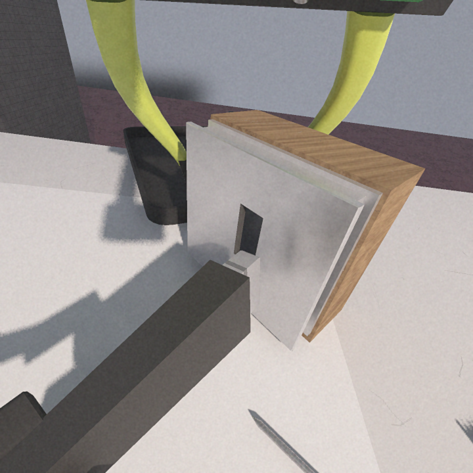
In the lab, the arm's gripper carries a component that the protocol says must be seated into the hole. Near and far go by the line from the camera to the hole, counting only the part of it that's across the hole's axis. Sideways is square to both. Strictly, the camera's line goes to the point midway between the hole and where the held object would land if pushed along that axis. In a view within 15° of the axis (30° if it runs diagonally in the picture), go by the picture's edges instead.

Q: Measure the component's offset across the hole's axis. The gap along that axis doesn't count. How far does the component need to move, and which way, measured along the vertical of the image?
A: 15.1 mm toward the top

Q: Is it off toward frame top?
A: No

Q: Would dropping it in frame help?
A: No

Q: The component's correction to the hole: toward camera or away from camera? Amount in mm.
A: Away from camera, 7.1 mm.

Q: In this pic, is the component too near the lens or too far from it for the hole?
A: Too near

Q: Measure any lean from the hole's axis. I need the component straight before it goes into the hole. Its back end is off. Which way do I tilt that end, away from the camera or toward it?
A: Away from the camera.

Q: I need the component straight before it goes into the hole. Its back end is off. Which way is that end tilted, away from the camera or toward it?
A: Toward the camera.

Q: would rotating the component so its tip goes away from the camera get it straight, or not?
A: no

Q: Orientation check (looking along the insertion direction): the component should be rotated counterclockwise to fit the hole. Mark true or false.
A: False

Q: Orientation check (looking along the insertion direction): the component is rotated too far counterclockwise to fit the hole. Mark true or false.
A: True

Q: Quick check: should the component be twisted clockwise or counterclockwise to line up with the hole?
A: clockwise

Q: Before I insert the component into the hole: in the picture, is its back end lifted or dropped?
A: Dropped

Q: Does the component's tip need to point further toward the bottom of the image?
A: Yes
